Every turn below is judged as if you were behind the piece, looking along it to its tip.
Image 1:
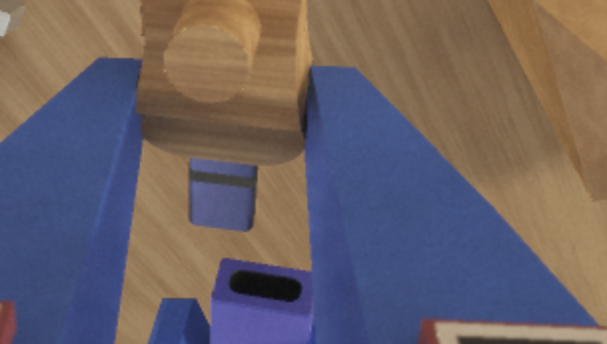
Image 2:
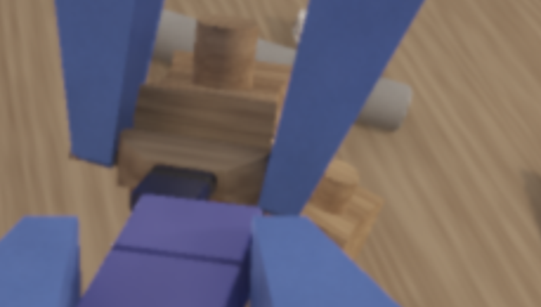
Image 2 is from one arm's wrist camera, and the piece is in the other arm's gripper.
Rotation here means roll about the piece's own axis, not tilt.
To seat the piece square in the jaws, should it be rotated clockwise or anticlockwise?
anticlockwise

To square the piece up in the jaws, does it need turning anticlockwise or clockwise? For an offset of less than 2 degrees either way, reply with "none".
anticlockwise
